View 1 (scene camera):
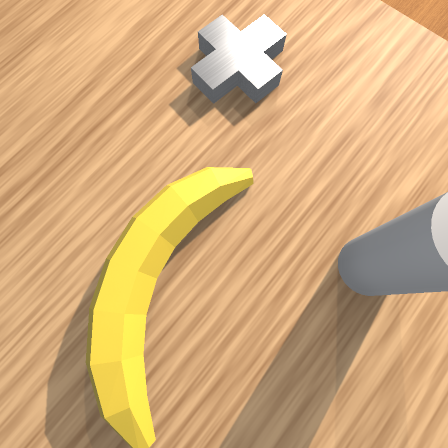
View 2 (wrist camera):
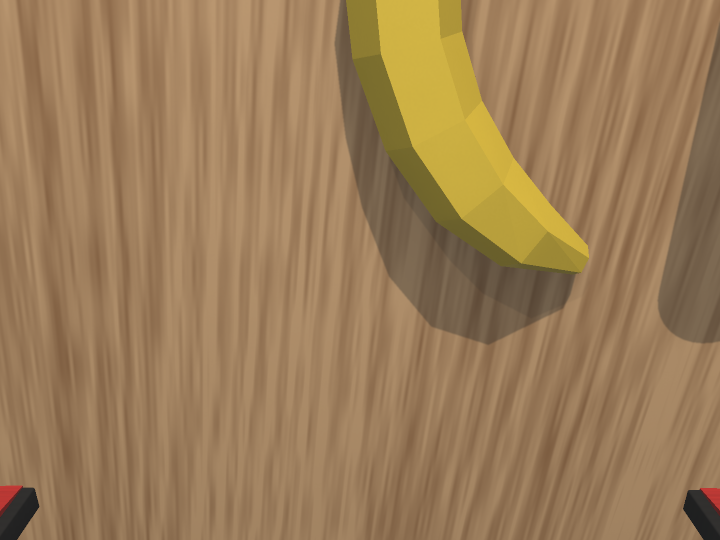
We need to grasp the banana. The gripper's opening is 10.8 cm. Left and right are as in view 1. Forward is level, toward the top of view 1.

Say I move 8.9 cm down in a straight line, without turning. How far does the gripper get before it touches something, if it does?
All the way
